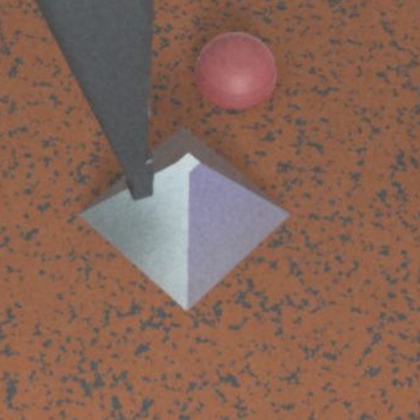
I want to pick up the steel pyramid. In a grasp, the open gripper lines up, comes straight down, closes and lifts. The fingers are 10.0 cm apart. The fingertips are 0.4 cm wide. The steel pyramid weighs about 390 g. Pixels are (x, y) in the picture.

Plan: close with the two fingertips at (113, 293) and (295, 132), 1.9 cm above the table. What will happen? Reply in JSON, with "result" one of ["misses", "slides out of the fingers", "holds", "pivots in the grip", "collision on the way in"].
{"result": "slides out of the fingers"}
